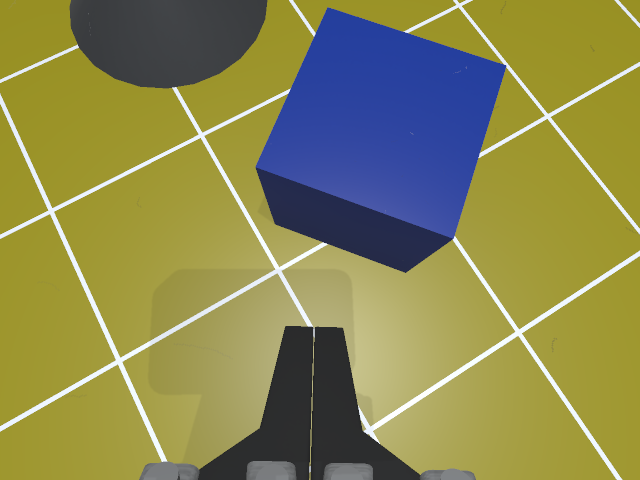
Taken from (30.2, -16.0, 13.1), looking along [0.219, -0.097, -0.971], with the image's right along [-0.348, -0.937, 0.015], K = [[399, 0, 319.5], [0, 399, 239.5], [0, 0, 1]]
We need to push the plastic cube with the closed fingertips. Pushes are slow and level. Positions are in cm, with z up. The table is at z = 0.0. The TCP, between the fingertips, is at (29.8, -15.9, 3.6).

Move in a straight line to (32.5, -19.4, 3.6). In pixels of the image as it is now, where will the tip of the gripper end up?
(407, 203)

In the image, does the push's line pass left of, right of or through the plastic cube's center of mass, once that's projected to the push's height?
Right of it

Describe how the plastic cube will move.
It slides, and turns counterclockwise by about 20° (seen from above).

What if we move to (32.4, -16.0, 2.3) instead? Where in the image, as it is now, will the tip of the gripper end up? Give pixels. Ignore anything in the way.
(285, 258)

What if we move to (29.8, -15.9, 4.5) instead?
(313, 355)

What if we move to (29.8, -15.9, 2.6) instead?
(313, 352)

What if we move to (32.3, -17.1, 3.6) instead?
(325, 239)

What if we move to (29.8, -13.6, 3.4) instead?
(221, 388)

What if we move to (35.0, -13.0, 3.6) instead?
(137, 196)

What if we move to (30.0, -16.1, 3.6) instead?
(321, 344)
